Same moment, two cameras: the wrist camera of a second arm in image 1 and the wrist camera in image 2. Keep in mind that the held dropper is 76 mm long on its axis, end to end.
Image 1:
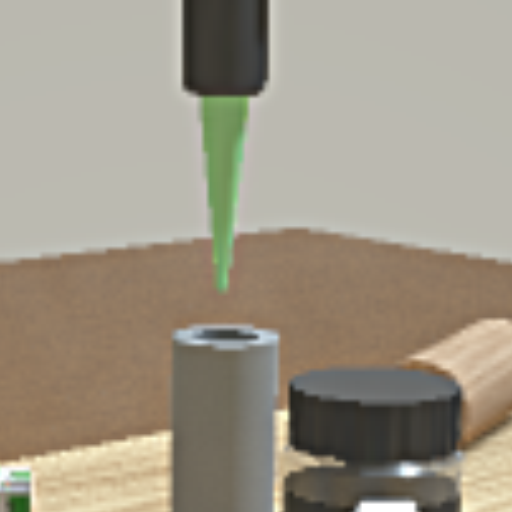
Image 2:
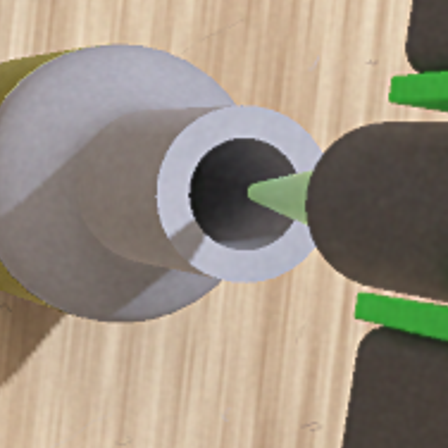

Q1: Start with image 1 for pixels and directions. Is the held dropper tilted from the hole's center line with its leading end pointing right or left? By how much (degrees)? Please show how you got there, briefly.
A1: Leading end at (221, 289)
30 mm back along its center line: (224, 74)
If it were straight, that would be at (225, 74)
The difference has a component of 1.0 px left
At about 7.19 px/mm, that's 1.0 / 7.19 = 0.1 mm
Its tail end leans asin(0.1 / 30) = 0° that way
Answer: 0 degrees
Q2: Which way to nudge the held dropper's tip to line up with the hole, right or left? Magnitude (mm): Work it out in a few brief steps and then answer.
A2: Leading end at (221, 289), hole at (225, 336)
Gap along the axis ≈ 6.5 mm
Pushed straight in, it lands at (220, 334)
Its miss has a component of 4.8 px left
Scale that way ≈ 6.92 px/mm
Offset = 4.8 / 6.92 = 0.7 mm
Answer: right, 0.7 mm
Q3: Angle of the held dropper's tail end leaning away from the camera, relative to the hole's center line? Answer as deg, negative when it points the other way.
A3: 0
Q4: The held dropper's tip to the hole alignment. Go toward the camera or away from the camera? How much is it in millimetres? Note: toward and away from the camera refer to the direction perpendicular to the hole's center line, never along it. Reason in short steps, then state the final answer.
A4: Image 1: leading end at (221, 289), hole at (225, 336)
Image 2: leading end at (255, 192), hole at (244, 194)
Let g be the gap along the axis, d the offset away from image 1's camera, and s the offset to the right in image 1
s ≈ -0.7 mm
In image 1 it looks 6.6 mm out along the axis: 0.98 g + 0.19 d = 6.6
In image 2 it looks 0.9 mm out along the axis: 0.31 g - 0.67 d + 0.67 s = 0.9
Solving: g = 6.5 mm, d = 1.0 mm
Answer: toward, 1.0 mm
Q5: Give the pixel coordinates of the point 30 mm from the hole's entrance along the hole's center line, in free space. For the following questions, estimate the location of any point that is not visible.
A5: (229, 122)
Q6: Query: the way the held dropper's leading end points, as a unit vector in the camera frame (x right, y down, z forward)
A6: [-0.01, 0.94, 0.33]
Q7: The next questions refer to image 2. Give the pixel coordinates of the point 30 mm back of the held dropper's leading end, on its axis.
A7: (397, 206)
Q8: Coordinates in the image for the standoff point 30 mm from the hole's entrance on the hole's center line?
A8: (378, 205)
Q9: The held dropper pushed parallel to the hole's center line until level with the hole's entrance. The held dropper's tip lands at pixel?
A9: (231, 190)
